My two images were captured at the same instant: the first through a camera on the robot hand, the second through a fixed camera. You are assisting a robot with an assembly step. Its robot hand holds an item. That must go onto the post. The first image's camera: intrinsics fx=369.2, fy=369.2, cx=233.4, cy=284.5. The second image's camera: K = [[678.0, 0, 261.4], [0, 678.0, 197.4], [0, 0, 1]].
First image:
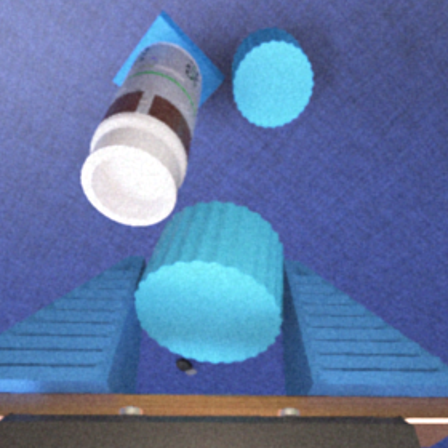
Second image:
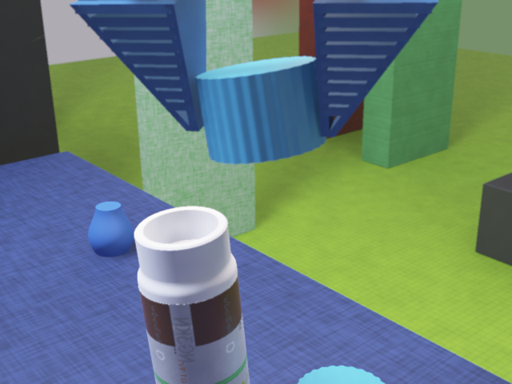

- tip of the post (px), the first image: (129, 190)
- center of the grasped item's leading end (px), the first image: (221, 255)
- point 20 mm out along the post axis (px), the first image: (118, 223)
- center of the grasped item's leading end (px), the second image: (267, 147)
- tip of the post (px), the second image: (180, 226)
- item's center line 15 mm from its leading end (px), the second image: (261, 106)
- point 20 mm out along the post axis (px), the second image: (174, 179)
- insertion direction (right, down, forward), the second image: [0.08, 0.91, 0.41]
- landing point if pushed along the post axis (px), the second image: (274, 229)
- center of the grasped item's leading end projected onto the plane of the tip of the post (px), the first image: (224, 196)
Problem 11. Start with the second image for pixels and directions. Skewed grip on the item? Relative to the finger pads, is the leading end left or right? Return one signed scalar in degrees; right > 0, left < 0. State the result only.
8
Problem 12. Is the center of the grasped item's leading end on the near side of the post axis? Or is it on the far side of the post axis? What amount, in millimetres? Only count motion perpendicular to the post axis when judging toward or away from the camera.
near side, 12.7 mm
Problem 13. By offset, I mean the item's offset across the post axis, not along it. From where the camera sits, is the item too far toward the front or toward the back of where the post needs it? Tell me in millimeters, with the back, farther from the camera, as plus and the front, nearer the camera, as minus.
-12.7 mm
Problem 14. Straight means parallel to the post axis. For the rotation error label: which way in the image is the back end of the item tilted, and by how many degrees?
Left, 3°
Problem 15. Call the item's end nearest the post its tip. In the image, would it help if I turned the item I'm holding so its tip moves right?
No
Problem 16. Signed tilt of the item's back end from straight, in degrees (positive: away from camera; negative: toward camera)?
+8°
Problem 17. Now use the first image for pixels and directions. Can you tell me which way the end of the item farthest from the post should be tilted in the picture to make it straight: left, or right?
Right
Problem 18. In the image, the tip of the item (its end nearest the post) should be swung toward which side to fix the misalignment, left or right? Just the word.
left
